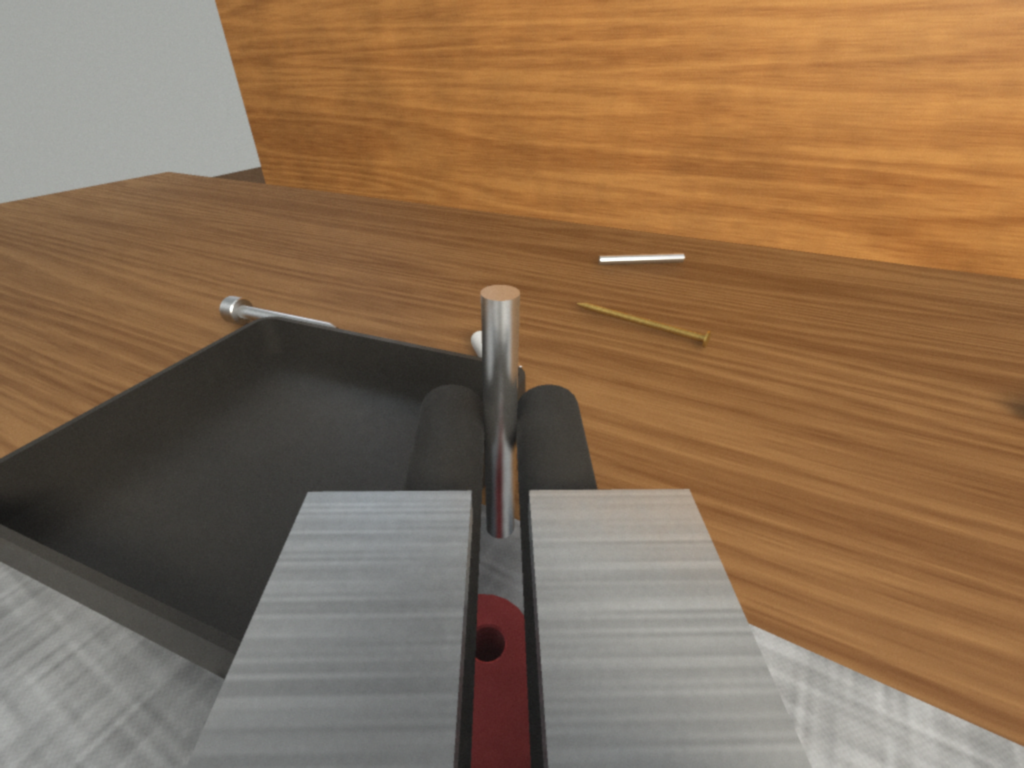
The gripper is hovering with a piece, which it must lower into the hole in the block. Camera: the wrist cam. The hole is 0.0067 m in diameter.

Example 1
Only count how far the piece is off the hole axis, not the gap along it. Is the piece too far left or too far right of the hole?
right
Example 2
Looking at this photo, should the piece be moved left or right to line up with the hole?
It should be moved left.
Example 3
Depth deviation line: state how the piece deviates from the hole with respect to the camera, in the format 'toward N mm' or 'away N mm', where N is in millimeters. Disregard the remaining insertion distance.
away 24.1 mm
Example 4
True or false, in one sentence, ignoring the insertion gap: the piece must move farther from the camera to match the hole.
False, it must not move farther from the camera.
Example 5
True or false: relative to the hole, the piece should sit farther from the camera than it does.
False
